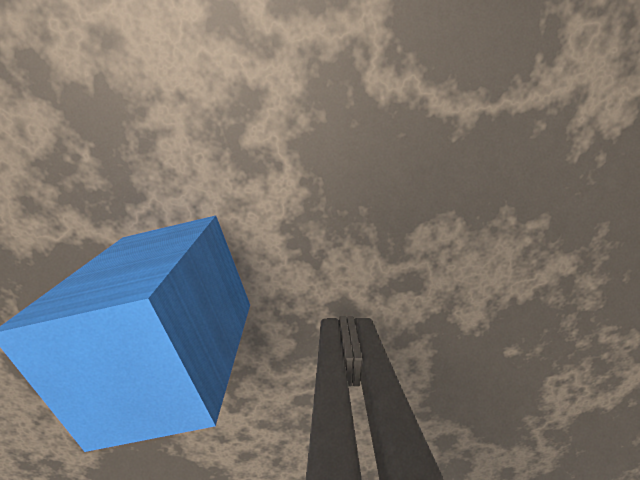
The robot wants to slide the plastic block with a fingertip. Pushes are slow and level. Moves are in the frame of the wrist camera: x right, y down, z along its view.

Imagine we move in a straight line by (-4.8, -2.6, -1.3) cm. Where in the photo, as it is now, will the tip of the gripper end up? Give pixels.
(202, 259)

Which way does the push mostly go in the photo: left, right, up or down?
left

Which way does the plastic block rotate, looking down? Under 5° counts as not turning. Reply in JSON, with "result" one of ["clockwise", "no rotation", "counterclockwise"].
{"result": "counterclockwise"}

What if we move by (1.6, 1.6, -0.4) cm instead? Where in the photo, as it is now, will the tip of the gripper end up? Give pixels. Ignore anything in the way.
(390, 376)

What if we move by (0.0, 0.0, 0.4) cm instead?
(344, 325)
